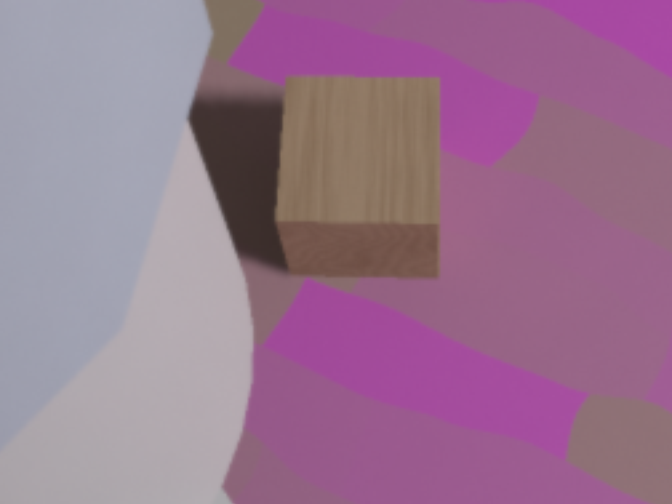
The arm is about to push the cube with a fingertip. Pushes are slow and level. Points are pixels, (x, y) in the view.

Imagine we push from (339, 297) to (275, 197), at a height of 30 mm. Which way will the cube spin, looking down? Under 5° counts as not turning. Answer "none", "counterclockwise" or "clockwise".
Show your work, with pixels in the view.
In the view, it goes mostly up.
The center of mass is at (363, 178). Projected to the push's height, it's at (361, 157).
The push's line passes left of the center of mass.
Pushing up, left of the center of mass, turns it clockwise.
Answer: clockwise
